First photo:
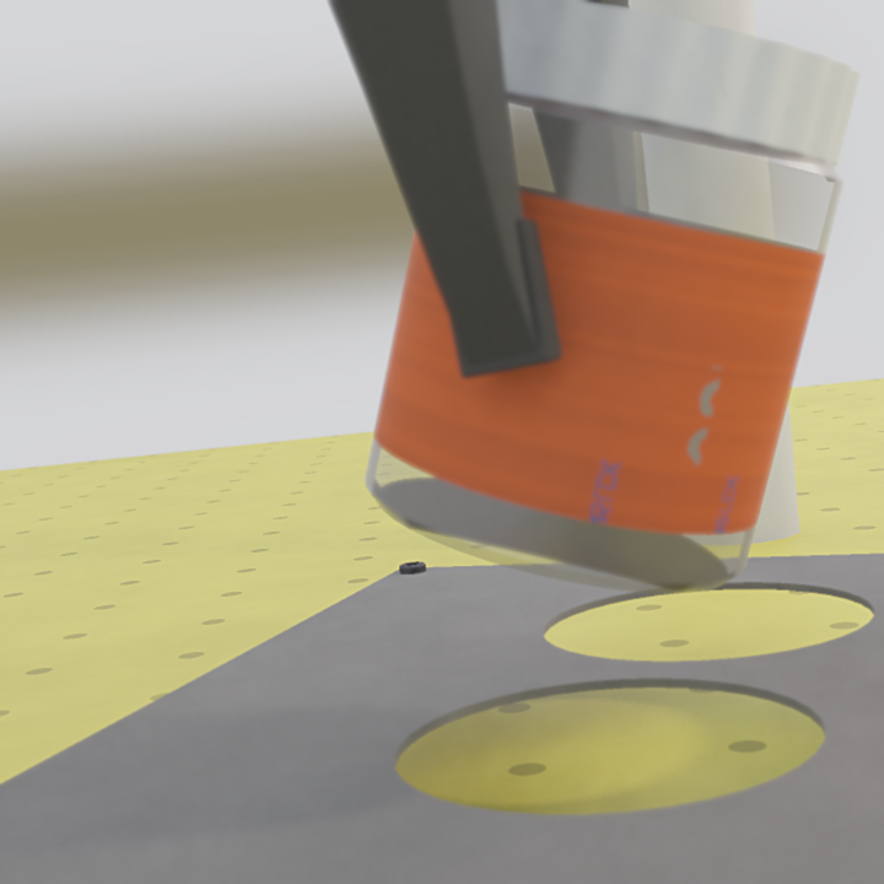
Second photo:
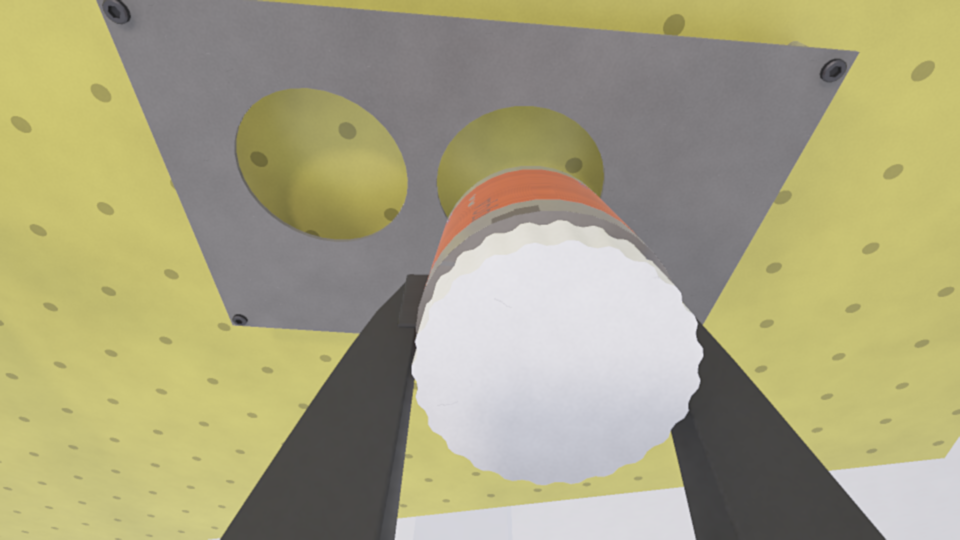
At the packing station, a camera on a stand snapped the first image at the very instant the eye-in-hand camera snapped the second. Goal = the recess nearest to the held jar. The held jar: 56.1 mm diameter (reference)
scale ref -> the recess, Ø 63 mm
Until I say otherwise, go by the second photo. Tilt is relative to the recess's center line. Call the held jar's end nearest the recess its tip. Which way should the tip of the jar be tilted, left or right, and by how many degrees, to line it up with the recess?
Right, 2.4 degrees
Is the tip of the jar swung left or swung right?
It's swung left.
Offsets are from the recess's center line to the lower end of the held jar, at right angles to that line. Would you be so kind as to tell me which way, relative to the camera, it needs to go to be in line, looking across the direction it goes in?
Toward the camera
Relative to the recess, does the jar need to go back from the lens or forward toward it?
Forward toward the lens, 5.0 mm.
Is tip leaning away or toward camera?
away
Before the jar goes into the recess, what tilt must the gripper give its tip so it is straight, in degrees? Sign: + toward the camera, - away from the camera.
+18.4°
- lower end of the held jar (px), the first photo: x=551, y=530
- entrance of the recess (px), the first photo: x=606, y=737
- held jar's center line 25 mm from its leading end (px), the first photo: x=589, y=363
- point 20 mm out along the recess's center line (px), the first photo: x=593, y=604
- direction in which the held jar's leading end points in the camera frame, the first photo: [-0.20, 0.96, 0.19]
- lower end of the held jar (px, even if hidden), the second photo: x=526, y=250
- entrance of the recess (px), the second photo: x=519, y=188
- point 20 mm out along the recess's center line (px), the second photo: x=522, y=218
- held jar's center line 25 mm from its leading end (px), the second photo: x=533, y=280
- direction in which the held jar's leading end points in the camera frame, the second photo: [0.02, -0.37, 0.93]
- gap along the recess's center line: 31.5 mm
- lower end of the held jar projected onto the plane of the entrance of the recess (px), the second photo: x=522, y=200
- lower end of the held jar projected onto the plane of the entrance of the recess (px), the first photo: x=571, y=740
